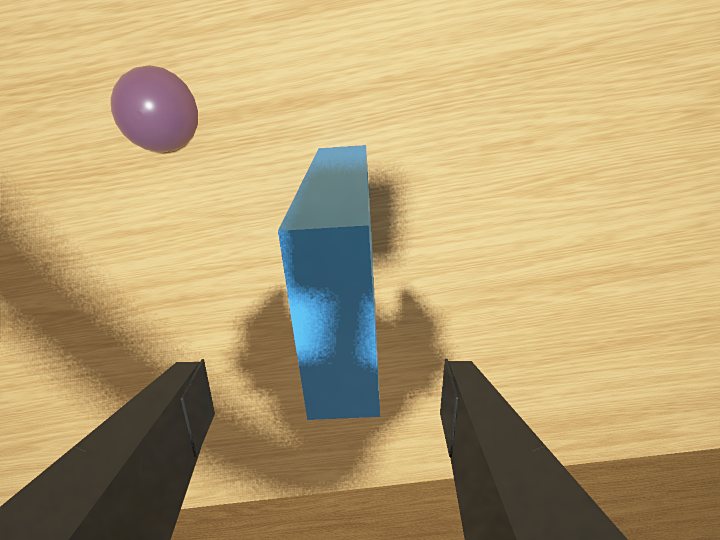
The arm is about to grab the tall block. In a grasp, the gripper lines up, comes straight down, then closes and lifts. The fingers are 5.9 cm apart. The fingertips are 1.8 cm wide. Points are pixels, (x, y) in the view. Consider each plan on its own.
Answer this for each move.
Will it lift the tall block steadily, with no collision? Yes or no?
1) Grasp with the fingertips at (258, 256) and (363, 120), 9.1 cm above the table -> No
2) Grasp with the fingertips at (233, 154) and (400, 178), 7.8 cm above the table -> Yes
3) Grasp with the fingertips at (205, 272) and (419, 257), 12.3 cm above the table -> No
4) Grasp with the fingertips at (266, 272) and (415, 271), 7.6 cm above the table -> Yes
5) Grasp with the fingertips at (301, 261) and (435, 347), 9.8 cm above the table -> No
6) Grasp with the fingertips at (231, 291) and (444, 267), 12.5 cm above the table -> No
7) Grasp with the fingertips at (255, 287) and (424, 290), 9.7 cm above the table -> Yes
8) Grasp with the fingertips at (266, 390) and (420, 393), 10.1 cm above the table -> Yes
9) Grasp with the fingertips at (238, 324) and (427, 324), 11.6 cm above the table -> Yes
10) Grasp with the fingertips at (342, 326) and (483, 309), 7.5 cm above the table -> No
